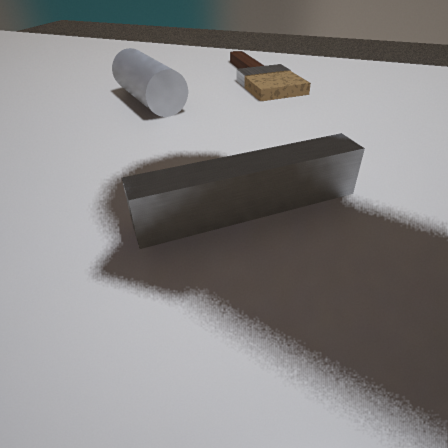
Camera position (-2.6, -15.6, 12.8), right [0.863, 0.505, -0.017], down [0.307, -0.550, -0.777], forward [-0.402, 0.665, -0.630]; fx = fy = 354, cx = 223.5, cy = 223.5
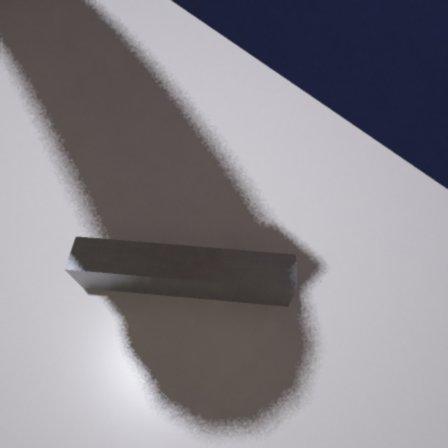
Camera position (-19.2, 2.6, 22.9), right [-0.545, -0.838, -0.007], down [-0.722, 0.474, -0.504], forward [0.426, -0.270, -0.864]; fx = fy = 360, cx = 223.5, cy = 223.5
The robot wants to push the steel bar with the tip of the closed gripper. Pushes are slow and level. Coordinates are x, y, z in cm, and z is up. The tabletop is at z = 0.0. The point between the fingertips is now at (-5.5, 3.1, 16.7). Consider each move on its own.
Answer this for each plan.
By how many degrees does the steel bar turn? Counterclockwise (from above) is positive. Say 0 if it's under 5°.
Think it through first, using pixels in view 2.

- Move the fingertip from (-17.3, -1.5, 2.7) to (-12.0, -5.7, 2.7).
Center of mass: (184, 272)
Path: (271, 352) to (274, 241)
Looking along the push, its line passes 5.6 cm right of the center of mass.
Pushing on the right turns it counterclockwise.
Answer: 27

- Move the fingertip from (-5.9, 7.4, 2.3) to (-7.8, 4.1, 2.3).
Center of mass: (184, 272)
Path: (43, 274) to (104, 271)
The line of the push goes through the center of mass.
That leaves almost no lever to turn it.
Answer: 0

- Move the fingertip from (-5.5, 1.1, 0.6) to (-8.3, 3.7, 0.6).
Center of mass: (184, 272)
Path: (138, 233) to (121, 284)
Looking along the push, its line passes 4.1 cm right of the center of mass.
Pushing on the right turns it counterclockwise.
Answer: 25
